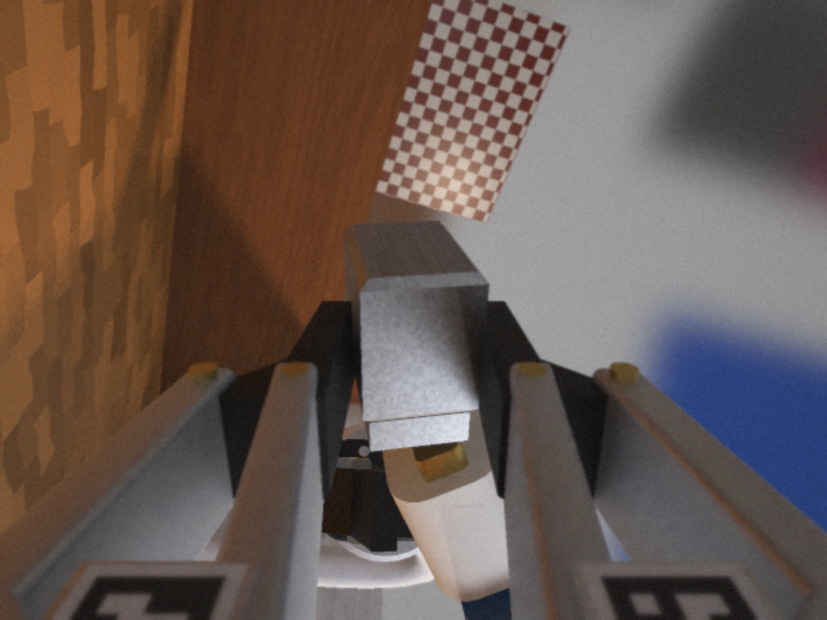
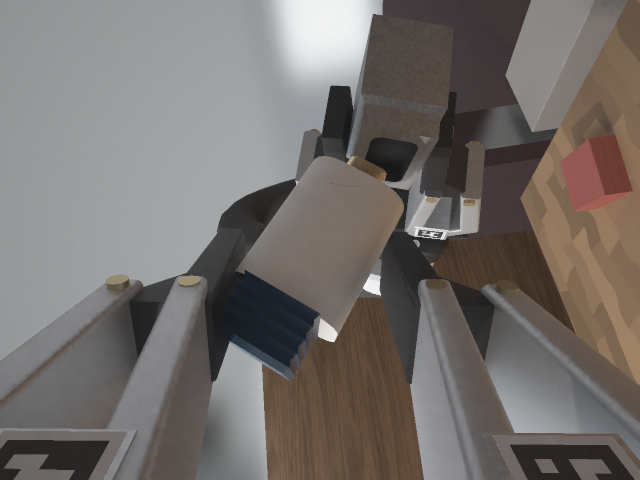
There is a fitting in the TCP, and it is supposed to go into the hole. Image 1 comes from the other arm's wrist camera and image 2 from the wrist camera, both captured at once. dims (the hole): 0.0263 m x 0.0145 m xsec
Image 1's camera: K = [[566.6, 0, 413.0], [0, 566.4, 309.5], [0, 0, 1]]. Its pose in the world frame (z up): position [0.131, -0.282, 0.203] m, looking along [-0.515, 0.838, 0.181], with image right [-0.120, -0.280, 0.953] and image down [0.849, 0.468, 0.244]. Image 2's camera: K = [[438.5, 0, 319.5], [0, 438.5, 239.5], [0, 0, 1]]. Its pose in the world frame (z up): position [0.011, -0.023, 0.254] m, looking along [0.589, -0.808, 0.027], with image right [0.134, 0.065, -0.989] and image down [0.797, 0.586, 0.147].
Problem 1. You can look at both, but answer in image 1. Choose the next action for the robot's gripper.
Tilt the fitting's rear end 21° to the left and 5° nearer to the camera, pivoting on its tip. Roll it 2° clockwise, as seen from its rear end. Shift the fitting 6.2 mm to the left. Then guide it straight in.
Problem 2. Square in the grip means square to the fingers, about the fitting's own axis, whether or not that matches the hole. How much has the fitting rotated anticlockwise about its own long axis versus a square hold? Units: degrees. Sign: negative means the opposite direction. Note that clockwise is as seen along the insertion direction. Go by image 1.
0
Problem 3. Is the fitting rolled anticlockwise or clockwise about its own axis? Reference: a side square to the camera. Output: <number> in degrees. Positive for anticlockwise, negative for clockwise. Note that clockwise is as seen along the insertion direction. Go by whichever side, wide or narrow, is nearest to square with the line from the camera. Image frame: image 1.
6
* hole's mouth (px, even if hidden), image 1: (406, 401)
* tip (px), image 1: (429, 425)
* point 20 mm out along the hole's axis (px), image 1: (405, 462)
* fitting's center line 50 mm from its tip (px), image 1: (483, 542)
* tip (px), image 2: (365, 180)
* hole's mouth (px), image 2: (387, 161)
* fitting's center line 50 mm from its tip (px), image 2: (282, 315)
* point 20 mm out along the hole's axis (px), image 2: (380, 218)
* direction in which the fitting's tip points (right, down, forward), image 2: [0.50, -0.81, 0.31]
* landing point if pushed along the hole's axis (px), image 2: (368, 159)
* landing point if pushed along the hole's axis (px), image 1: (430, 401)
